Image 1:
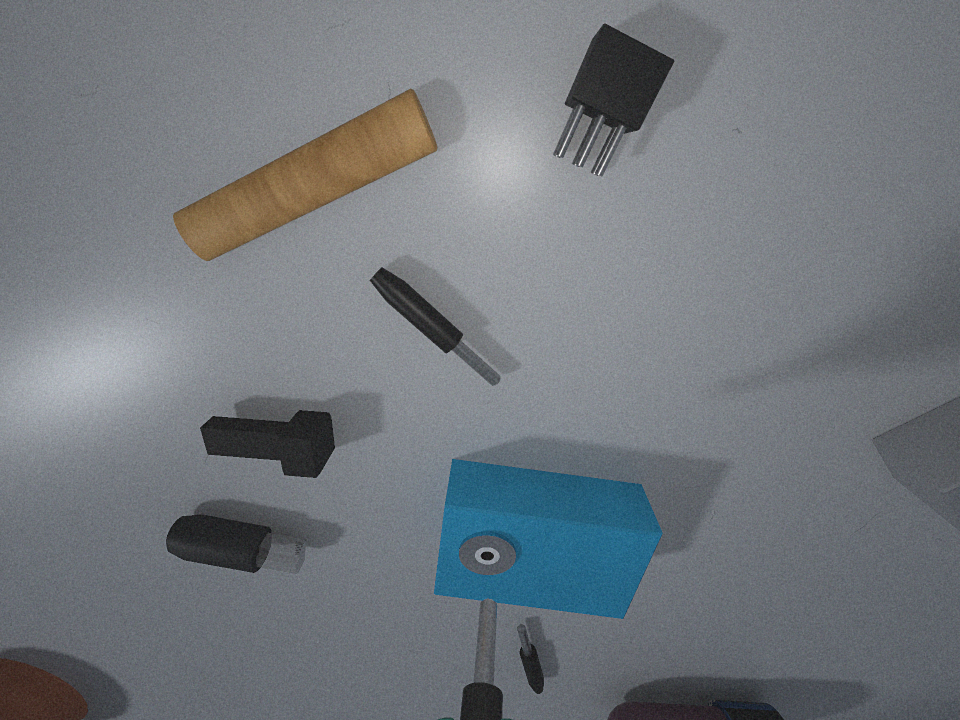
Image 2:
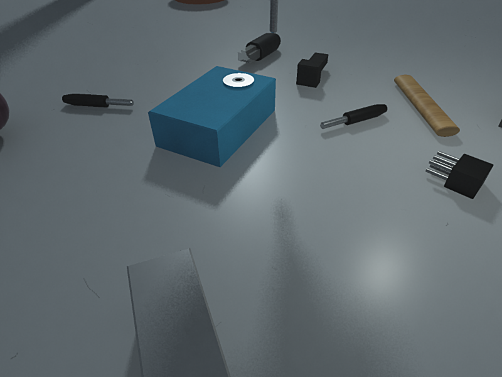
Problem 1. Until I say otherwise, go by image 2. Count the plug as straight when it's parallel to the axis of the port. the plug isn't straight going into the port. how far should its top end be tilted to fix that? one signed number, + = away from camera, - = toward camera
-2°
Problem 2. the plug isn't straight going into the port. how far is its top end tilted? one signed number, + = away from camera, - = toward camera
+2°
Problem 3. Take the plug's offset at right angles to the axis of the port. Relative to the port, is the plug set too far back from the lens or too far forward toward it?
Too far forward toward the lens, 8.2 mm.
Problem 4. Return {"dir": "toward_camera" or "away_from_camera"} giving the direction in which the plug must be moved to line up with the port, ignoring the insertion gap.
{"dir": "away_from_camera"}
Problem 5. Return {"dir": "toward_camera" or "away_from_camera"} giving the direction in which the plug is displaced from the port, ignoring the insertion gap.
{"dir": "toward_camera"}
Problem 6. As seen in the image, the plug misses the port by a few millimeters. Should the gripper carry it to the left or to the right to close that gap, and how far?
To the left, 19.4 mm
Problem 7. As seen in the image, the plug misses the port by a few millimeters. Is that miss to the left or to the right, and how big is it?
To the right, 19.4 mm
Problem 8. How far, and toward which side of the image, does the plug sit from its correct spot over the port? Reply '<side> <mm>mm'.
right 19.4mm
